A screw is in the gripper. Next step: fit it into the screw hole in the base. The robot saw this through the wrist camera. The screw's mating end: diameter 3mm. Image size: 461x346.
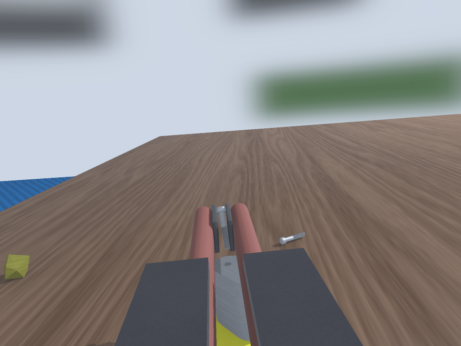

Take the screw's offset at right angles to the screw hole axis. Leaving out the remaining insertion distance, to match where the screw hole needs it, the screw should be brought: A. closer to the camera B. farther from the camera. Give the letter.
A

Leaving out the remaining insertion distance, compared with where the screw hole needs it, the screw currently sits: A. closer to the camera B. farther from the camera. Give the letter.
B

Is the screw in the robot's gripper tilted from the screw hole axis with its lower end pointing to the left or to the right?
right

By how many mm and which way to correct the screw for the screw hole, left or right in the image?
0.9 mm left

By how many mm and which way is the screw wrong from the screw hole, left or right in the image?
0.9 mm right

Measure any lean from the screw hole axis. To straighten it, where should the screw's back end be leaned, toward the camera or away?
It should be leaned toward the camera.

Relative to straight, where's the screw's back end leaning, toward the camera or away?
It's leaning away from the camera.

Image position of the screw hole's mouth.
[227, 264]

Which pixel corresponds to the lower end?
[228, 248]

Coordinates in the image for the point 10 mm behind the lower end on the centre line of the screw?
[224, 226]

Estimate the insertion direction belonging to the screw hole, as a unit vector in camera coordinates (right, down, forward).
[0.08, 0.97, 0.22]

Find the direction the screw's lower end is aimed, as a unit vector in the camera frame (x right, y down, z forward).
[0.19, 0.93, -0.32]

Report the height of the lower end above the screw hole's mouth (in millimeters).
4.3

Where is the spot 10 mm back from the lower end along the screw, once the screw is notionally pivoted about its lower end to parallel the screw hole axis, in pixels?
[226, 227]

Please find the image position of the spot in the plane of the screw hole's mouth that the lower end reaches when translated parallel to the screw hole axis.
[228, 257]
